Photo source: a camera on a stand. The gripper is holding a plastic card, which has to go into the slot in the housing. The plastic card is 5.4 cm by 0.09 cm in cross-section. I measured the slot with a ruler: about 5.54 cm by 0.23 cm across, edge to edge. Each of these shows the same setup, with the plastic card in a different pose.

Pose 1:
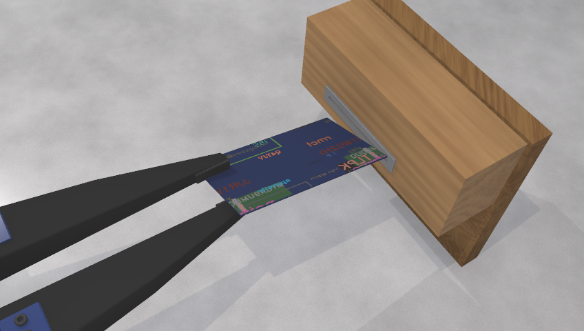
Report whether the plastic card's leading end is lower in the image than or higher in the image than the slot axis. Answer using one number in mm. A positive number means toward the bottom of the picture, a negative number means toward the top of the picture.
3.9
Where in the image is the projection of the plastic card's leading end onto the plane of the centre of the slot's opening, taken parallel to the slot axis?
[367, 130]
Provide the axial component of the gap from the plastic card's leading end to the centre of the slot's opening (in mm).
7.8 mm

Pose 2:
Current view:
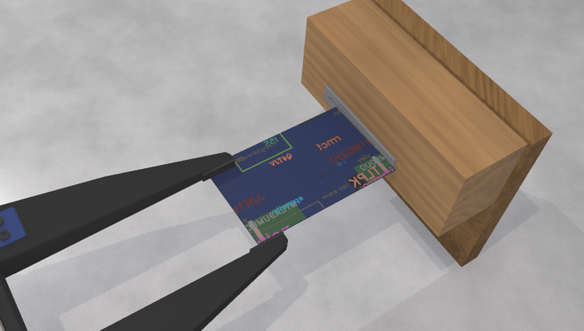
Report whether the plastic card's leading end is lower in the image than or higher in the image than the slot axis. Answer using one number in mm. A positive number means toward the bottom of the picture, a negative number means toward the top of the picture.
6.7
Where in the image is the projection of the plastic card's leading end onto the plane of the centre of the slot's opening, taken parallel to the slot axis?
[367, 136]
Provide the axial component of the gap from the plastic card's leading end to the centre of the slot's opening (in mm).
1.7 mm
